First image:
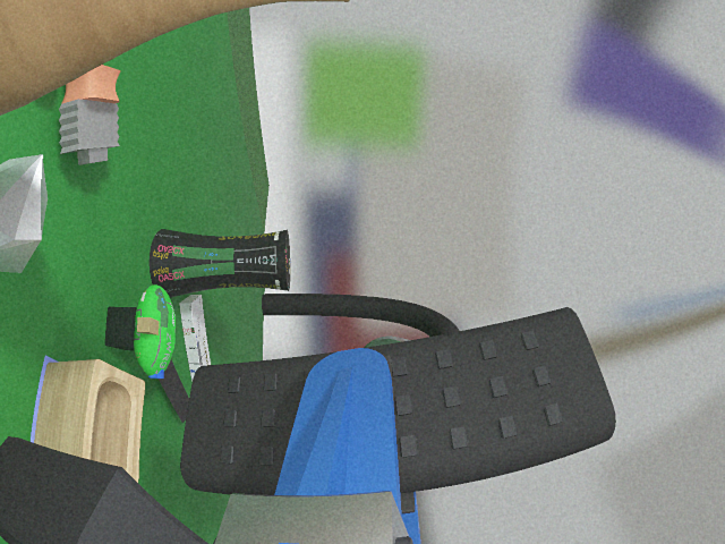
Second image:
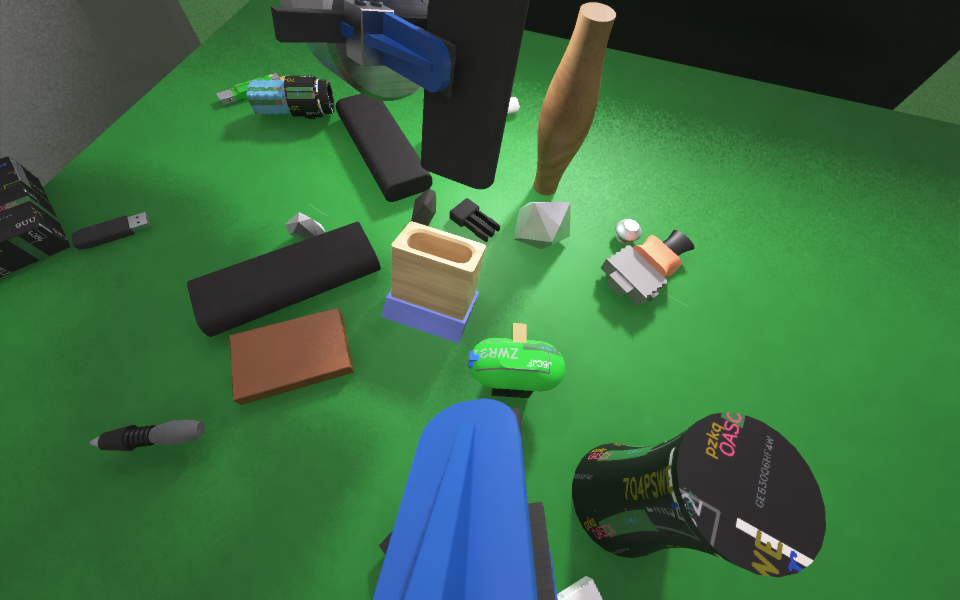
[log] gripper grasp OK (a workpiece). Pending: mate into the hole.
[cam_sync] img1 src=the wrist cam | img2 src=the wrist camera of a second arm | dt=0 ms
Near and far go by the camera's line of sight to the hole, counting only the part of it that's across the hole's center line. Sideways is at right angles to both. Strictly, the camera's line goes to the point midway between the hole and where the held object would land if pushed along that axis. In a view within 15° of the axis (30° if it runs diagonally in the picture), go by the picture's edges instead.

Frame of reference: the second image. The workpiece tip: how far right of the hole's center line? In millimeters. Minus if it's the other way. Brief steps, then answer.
Tip at (457, 173), hole at (440, 245)
Gap along the axis ≈ 49.9 mm
Pushed straight in, it lands at (447, 244)
Its miss has a component of 7.2 px right
Scale that way ≈ 1.56 px/mm
Offset = 7.2 / 1.56 = 4.6 mm
Final answer: 4.6
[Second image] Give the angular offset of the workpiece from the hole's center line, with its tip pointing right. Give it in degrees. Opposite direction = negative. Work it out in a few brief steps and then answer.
Tip at (457, 173)
50 mm back along its center line: (468, 75)
If it were straight, that would be at (470, 74)
The difference has a component of 1.5 px left
At about 2.14 px/mm, that's 1.5 / 2.14 = 0.7 mm
Its rear end leans asin(0.7 / 50) = 1° that way, so its tip points right
Final answer: 1
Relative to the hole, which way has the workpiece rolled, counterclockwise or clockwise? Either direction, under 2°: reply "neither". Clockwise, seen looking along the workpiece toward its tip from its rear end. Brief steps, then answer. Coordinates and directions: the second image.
Across its tip, its midline runs from (425, 161) to (490, 185)
Matched to the hole, that would run from (422, 163) to (491, 183)
So it's rolled about 8° clockwise
Final answer: clockwise
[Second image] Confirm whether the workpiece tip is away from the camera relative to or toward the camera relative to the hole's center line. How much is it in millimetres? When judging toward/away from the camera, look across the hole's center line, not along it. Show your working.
The second image: tip at (457, 173), hole at (440, 245)
The first image: tip at (202, 427), hole at (114, 432)
Let g be the gap along the axis, d the offset away from the second image's camera, and s the offset to the right in the second image
s ≈ 4.7 mm
In the second image it looks 40.9 mm out along the axis: 0.8 g + 0.61 d - 0.01 s = 40.9
In the first image it looks 29.0 mm out along the axis: 0.62 g - 0.77 d - 0.13 s = 29.0
Solving: g = 49.9 mm, d = 1.7 mm
Final answer: away, 1.7 mm
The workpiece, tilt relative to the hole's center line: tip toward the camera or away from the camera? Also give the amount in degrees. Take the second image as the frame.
away, 1°
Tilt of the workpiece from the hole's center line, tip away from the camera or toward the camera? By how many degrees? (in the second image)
away, 1°
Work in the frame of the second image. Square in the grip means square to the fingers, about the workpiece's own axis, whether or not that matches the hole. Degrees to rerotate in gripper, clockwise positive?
+26°
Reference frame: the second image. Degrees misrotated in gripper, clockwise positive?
-26°
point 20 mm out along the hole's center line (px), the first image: (145, 436)
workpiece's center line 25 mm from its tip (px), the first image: (270, 427)
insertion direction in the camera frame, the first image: [-0.97, 0.20, 0.13]
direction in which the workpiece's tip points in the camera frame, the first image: [-0.98, 0.18, 0.12]
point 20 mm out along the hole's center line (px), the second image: (443, 219)
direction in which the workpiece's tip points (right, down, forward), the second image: [-0.15, 0.69, 0.71]
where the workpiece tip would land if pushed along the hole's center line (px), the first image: (109, 421)
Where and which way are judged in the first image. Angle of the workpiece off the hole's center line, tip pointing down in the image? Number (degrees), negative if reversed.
-1
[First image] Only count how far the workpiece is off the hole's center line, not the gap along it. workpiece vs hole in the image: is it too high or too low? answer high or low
high
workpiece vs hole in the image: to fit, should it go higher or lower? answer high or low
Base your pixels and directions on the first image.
low
